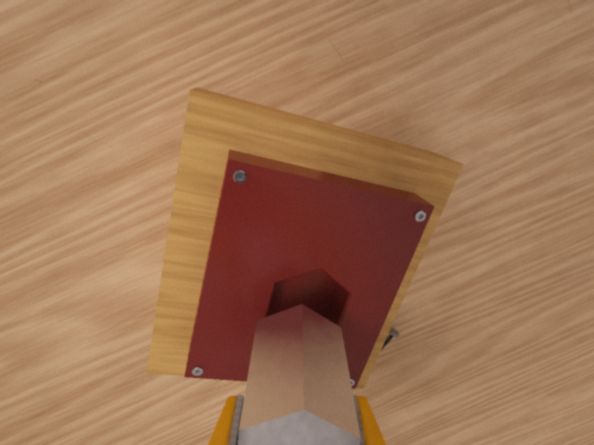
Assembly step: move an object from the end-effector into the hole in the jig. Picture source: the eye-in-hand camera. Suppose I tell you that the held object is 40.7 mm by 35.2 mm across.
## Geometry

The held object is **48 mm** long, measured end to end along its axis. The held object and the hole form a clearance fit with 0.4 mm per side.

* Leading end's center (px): (296, 343)
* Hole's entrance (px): (308, 307)
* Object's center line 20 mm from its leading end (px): (296, 381)
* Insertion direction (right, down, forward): [-0.16, -0.39, 0.91]
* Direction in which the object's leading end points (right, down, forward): [0.00, -0.39, 0.92]
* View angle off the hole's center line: 39°
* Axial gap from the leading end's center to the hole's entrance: 1.7 cm
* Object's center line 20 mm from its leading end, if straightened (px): (305, 380)
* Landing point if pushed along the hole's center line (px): (291, 318)

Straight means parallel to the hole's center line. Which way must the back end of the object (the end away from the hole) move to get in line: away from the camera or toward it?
Away from the camera

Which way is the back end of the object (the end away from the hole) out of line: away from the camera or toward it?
Toward it

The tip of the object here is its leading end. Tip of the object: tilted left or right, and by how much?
Right by 9°

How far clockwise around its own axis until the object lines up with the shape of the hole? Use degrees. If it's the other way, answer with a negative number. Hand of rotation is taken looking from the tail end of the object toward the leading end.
9

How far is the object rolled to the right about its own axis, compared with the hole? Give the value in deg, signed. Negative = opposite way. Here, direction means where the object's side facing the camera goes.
-9

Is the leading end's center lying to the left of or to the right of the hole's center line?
Left

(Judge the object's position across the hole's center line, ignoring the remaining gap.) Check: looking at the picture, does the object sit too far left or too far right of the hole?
Too far left

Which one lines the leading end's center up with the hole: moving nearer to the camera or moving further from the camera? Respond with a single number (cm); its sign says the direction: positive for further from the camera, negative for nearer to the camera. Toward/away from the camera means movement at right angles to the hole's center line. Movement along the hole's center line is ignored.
-0.3
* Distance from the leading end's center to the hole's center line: 1.0 cm
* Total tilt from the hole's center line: 9°
